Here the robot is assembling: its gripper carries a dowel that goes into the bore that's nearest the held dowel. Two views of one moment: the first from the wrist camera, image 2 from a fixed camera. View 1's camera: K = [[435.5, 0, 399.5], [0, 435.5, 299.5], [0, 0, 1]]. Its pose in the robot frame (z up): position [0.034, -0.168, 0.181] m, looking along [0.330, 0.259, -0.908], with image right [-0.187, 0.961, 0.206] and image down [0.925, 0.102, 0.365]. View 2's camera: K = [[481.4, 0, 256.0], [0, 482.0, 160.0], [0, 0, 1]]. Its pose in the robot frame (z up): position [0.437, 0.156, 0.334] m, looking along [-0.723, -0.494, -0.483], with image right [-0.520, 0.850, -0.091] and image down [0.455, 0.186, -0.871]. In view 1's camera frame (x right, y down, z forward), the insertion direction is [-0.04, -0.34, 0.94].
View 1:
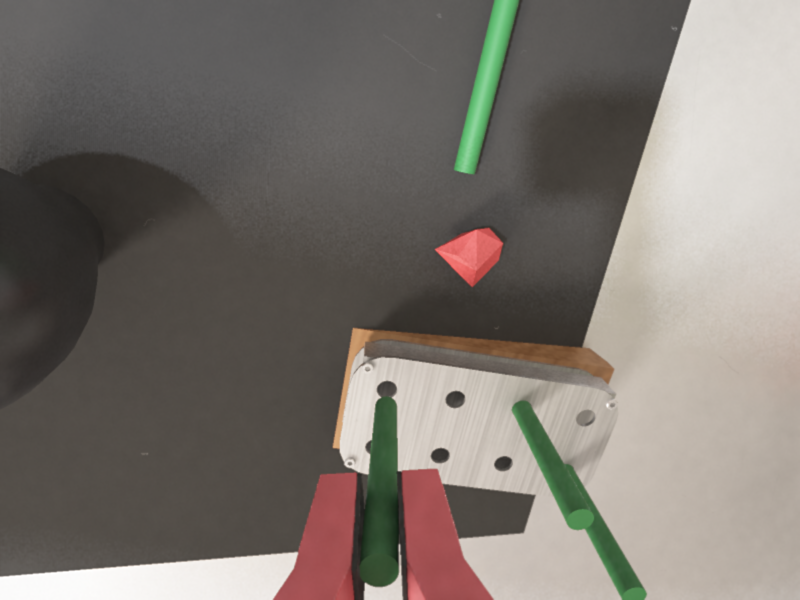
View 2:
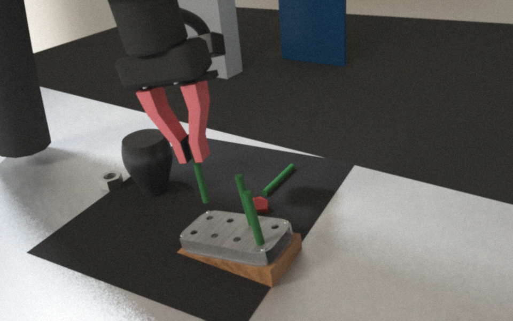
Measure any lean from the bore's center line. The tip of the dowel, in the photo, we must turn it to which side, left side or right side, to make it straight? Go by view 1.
left
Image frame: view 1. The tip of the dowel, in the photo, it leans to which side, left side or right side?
right
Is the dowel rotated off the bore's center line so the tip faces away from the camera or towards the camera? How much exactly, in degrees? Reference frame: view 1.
8° away
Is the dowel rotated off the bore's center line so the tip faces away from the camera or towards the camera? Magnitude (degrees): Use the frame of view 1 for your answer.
8° away
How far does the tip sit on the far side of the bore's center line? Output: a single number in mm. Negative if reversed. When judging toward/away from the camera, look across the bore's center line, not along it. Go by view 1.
-4
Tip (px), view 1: [386, 406]
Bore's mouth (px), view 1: [386, 389]
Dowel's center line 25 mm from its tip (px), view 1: [384, 446]
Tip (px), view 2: [206, 201]
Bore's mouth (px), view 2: [209, 217]
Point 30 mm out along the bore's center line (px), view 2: [202, 193]
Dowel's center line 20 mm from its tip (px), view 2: [202, 184]
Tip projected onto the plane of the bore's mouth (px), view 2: [211, 215]
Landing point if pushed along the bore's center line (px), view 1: [385, 380]
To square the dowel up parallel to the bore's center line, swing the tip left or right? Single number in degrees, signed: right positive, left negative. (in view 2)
3
